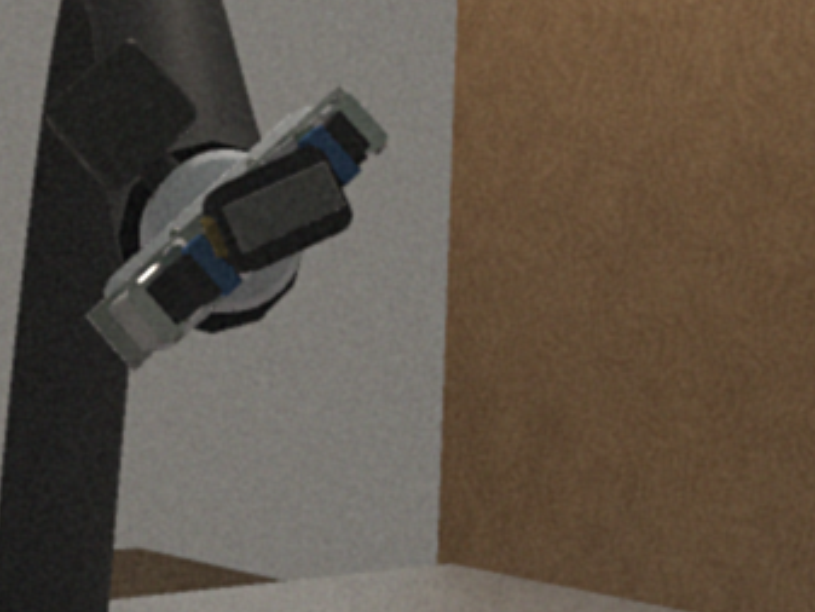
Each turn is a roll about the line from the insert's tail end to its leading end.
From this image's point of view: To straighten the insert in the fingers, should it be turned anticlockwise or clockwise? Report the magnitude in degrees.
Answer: 18° anticlockwise
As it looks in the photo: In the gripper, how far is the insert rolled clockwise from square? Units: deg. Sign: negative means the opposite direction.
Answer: 18
